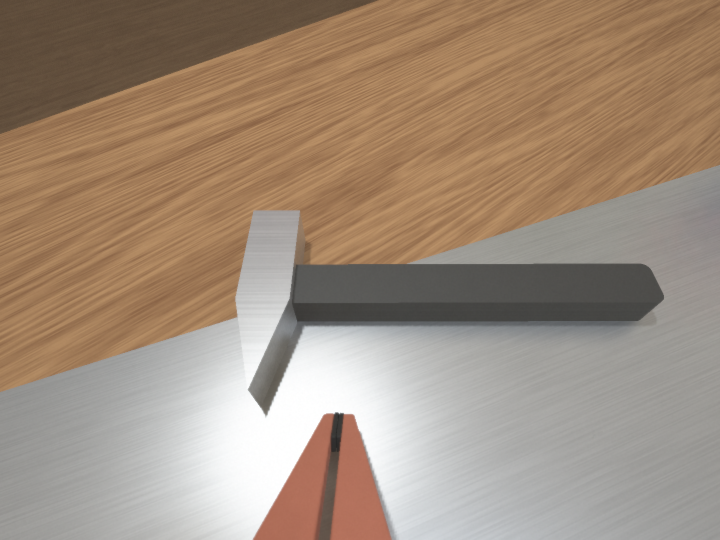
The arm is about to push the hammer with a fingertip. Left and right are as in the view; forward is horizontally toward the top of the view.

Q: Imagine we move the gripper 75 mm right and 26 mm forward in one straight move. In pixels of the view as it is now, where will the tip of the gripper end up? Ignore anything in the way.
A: (524, 352)

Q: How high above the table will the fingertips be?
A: 10 mm

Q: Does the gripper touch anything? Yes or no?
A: No
